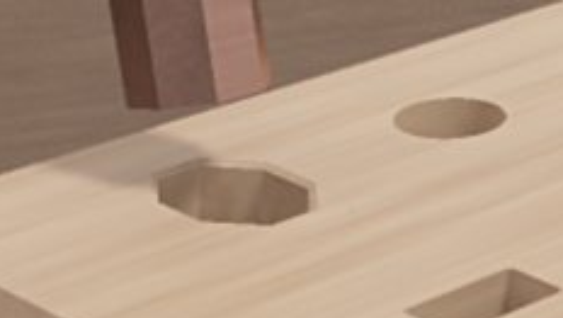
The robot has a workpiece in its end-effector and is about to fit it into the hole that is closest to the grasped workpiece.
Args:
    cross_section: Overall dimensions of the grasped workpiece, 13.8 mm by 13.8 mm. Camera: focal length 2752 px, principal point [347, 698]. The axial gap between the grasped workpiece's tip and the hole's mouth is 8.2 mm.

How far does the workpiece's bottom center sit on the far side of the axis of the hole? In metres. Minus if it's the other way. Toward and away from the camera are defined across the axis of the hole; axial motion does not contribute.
0.0040

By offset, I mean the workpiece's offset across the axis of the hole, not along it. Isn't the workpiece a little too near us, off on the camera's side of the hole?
No

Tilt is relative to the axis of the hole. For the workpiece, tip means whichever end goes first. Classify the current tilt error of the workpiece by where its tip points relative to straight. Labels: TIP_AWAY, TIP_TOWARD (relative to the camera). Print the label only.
TIP_TOWARD

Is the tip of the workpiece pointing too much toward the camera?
Yes

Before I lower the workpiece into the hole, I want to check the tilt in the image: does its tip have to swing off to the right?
No

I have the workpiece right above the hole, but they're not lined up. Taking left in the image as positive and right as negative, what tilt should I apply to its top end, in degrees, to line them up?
-13°
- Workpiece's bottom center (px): [199, 94]
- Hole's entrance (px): [234, 190]
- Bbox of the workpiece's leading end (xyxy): [128, 79, 269, 110]
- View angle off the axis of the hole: 68°
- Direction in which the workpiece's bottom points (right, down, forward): [0.14, 0.92, 0.36]
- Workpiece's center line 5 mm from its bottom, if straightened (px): [202, 45]
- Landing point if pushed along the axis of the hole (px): [194, 172]
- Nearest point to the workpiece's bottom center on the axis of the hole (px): [239, 112]
